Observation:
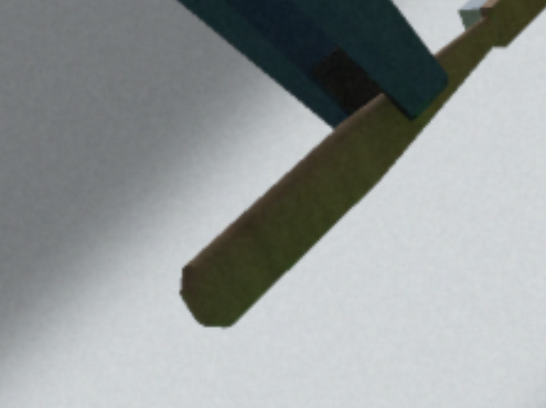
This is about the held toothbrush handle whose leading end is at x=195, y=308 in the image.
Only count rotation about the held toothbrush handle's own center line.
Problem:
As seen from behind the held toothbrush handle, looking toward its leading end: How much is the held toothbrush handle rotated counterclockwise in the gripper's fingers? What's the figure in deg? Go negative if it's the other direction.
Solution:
30

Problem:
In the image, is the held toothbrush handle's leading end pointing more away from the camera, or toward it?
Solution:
Toward

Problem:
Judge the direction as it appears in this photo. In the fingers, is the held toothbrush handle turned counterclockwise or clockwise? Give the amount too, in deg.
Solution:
Clockwise, 30°

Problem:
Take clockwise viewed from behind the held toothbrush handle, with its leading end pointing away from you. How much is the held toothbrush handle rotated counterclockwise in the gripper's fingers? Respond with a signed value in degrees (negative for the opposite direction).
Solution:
30
